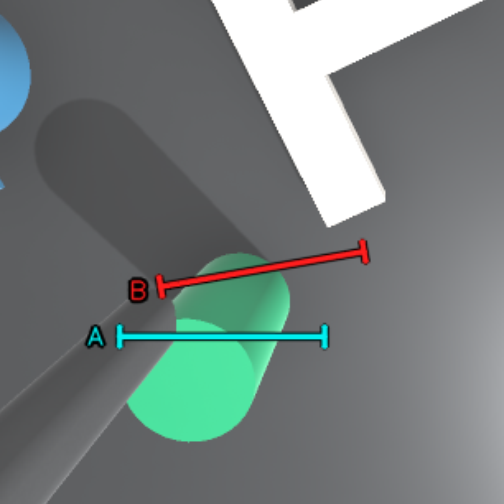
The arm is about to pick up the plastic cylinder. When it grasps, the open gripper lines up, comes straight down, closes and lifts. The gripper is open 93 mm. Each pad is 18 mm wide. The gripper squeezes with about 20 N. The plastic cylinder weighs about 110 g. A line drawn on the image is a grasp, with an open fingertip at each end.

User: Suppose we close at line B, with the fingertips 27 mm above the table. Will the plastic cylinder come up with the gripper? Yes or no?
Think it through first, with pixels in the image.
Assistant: Open fingertips: (160, 286) and (364, 251)
Way in: clear.
The fingers overlap it by 35 mm from their tips.
They only catch its edge, so the first finger pushes it aside.
Answer: No
